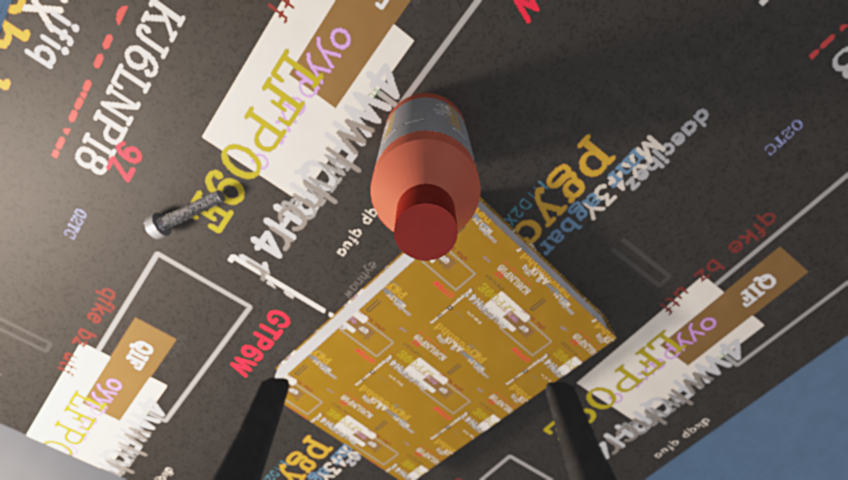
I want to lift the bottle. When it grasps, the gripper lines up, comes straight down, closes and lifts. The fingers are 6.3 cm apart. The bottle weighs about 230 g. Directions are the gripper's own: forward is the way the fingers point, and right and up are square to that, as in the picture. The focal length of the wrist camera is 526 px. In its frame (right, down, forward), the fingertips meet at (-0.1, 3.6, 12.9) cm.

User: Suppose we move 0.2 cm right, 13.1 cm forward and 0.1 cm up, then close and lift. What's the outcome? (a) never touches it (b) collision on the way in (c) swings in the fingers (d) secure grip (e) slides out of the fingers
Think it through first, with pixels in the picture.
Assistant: Open fingertips: (358, 186) and (493, 188)
Their height above the table: 13.3 cm
Way in: clear.
The fingers overlap it by 2.4 cm from their tips.
They meet a corner or a slope.
That's too steep for friction to hold.
Answer: e

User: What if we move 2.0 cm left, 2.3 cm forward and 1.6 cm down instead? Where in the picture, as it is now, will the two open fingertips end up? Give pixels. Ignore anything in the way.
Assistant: (243, 369) and (455, 372)

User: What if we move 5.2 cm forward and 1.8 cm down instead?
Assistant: (328, 317) and (509, 320)

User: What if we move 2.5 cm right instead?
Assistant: (390, 384) and (645, 388)

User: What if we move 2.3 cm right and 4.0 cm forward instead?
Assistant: (391, 295) and (592, 299)

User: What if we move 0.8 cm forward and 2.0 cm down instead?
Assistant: (303, 420) and (531, 424)

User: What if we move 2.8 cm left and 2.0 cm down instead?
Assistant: (191, 441) and (431, 444)

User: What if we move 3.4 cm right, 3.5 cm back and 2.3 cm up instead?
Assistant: (434, 429) and (811, 434)

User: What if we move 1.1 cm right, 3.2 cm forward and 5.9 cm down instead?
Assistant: (358, 449) and (538, 451)
